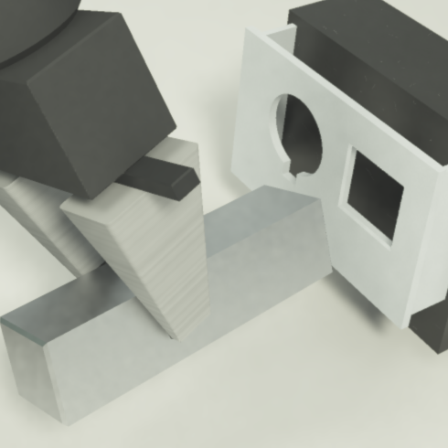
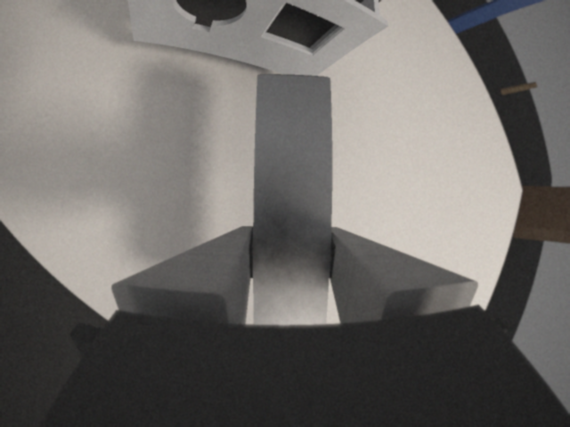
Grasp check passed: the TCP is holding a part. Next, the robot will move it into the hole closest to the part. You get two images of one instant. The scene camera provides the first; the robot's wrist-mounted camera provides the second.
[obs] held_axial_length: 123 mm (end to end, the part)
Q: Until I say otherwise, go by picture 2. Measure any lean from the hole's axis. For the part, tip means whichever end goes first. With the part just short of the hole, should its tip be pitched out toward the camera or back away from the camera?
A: Back away from the camera
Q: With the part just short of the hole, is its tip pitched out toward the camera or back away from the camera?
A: Out toward the camera
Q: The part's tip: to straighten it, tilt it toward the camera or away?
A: Away, by 3°.
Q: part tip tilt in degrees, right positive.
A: -7
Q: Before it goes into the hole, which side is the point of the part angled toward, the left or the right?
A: It's angled toward the left.
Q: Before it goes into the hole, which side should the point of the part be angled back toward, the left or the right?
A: It should be angled back toward the right.
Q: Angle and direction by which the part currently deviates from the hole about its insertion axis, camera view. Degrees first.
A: 22° counterclockwise
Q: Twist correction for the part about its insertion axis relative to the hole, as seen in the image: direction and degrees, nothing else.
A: clockwise 22°
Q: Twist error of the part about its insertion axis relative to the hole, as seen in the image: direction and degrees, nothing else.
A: counterclockwise 22°
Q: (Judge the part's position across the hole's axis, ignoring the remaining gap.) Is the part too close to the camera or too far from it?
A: Too far
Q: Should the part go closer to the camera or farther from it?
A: Closer
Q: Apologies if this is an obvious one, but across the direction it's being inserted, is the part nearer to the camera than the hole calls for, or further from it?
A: further
